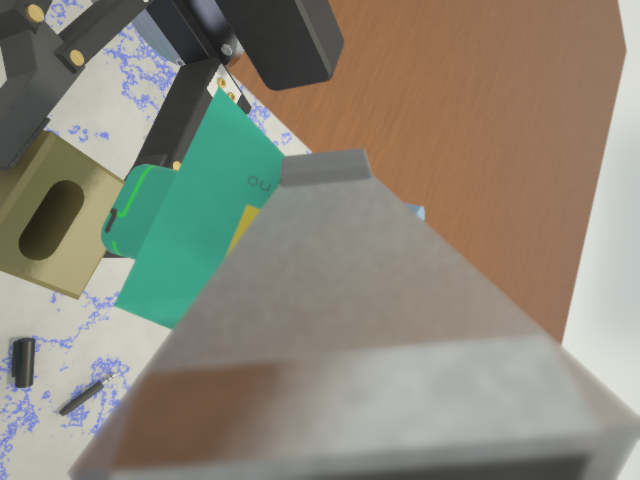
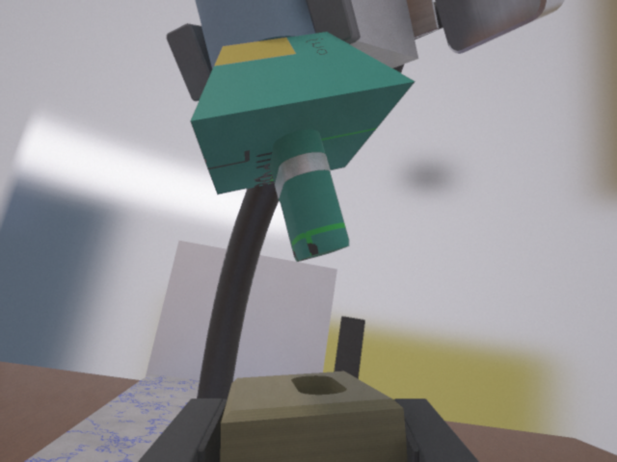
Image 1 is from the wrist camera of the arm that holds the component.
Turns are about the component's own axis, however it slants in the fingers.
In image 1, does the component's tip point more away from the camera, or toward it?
Away
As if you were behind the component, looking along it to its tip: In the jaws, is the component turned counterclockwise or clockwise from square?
Counterclockwise
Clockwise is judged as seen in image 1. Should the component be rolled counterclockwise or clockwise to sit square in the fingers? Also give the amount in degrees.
Clockwise, 32 degrees
